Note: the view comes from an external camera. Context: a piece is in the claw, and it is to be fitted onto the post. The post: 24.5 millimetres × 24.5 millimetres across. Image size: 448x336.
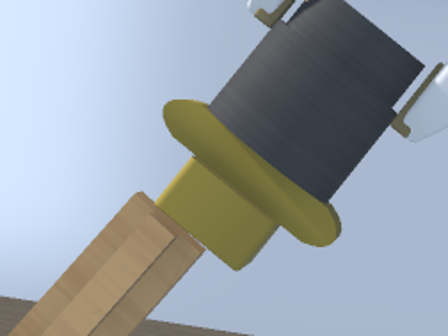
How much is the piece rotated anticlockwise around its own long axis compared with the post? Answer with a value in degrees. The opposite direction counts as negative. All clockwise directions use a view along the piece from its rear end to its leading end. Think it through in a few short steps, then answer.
Across its leading end, its midline runs from [163, 200] to [244, 267]
Matched to the post, that would run from [163, 200] to [244, 267]
So it's rolled about 0°
=> 0
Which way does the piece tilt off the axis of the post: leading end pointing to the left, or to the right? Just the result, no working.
Right
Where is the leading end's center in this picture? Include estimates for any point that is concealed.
[203, 233]
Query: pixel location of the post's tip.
[171, 221]
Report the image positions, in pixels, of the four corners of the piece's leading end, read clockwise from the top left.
[152, 203], [172, 197], [251, 262], [236, 273]
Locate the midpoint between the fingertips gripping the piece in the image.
[330, 76]
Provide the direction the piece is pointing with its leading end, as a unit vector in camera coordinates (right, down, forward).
[-0.63, 0.78, -0.06]
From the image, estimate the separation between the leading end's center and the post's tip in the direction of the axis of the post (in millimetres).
5.2 mm
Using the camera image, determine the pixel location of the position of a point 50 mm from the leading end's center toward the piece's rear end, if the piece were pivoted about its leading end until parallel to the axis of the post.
[326, 95]
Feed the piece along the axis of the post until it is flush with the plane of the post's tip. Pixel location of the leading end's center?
[190, 248]
